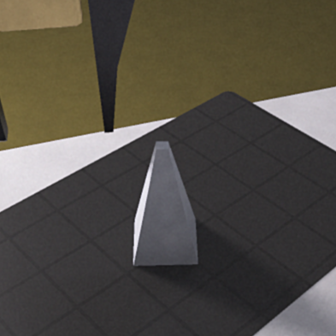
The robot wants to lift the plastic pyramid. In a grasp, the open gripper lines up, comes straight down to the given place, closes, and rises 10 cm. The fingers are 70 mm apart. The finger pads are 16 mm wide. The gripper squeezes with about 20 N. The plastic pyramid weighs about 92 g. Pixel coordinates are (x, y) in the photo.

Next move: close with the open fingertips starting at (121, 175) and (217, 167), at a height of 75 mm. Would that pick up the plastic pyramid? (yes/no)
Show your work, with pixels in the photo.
Way in: clear.
The fingers overlap it by 23 mm from their tips.
Width at the pads: 19 mm
Once gripped, the pads press on it about 10° from head-on.
Weight: about 92 g
Center of mass: (164, 216), 1 mm horizontally from the middle of where it's gripped
The pads can hold that.
Answer: yes
